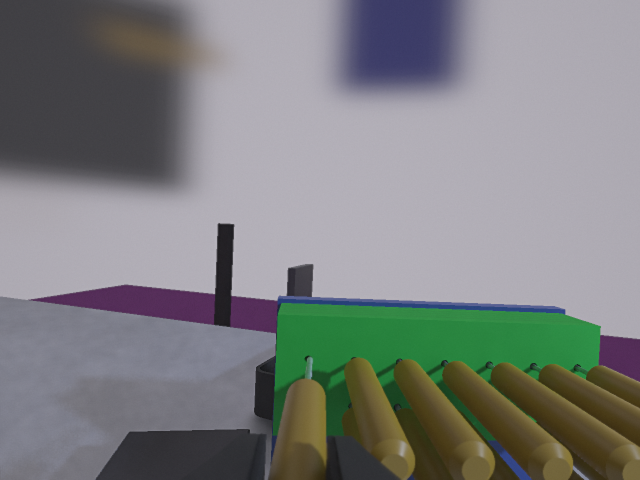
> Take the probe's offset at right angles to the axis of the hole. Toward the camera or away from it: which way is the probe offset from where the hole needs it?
Toward
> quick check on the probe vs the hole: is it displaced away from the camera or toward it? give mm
toward the camera, 5.3 mm
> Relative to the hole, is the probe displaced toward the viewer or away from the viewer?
Toward the viewer
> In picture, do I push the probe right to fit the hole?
No
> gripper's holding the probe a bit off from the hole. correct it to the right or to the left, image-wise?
to the left
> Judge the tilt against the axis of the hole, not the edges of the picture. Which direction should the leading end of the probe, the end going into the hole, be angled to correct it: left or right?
left
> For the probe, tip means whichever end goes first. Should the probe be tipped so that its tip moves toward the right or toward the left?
Its tip should move toward the left.
